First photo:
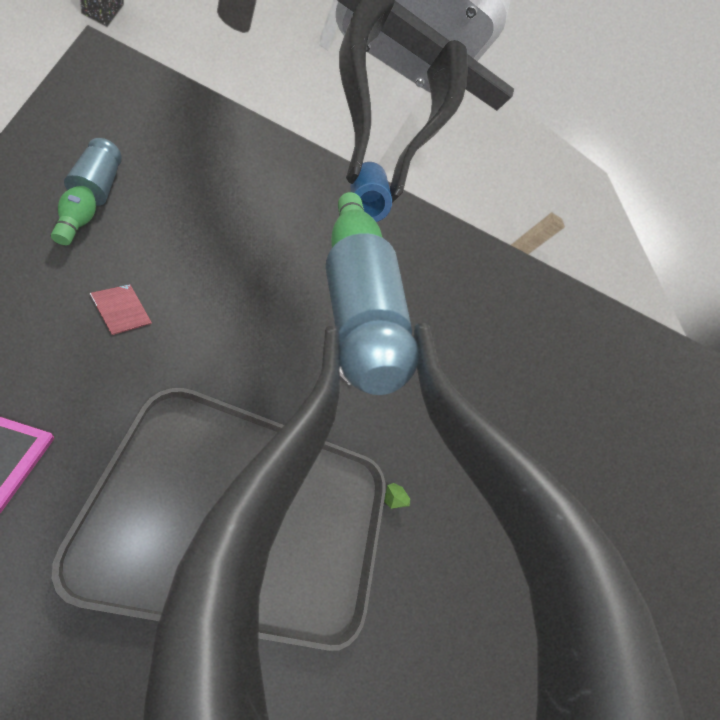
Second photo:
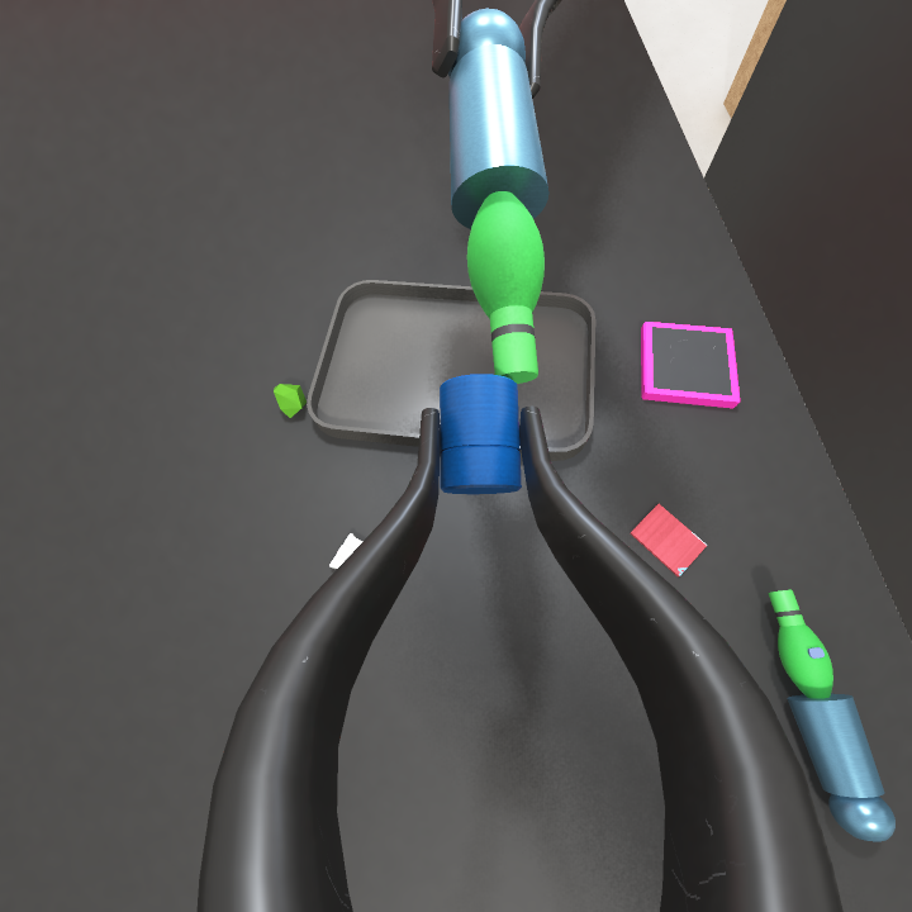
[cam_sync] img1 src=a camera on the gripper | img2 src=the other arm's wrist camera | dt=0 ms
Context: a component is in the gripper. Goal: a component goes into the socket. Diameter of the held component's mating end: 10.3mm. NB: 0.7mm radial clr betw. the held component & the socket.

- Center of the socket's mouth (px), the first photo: (371, 204)
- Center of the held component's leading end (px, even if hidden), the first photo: (349, 204)
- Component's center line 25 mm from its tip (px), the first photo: (355, 234)
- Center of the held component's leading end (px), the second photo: (516, 378)
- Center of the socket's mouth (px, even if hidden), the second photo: (478, 386)
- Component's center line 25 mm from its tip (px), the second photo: (507, 280)
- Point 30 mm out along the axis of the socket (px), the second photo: (475, 267)
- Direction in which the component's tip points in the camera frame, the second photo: [0.08, 0.99, -0.15]
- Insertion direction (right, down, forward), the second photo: [0.02, 0.98, -0.18]
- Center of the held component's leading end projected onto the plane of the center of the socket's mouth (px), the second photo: (517, 389)
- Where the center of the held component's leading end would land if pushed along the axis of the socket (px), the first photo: (349, 200)
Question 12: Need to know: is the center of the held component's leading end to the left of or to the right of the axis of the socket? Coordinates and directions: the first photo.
Left
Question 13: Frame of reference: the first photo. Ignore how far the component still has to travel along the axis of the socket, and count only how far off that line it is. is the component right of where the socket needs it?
no
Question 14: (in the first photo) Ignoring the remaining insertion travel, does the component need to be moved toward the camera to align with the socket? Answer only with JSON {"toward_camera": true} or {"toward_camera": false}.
{"toward_camera": false}
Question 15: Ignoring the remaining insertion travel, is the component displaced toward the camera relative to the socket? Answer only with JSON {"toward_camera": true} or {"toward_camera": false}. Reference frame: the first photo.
{"toward_camera": true}
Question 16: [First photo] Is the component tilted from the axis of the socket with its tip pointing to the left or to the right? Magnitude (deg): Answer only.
4° left
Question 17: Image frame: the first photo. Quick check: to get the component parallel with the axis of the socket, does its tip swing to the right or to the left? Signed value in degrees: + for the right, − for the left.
4
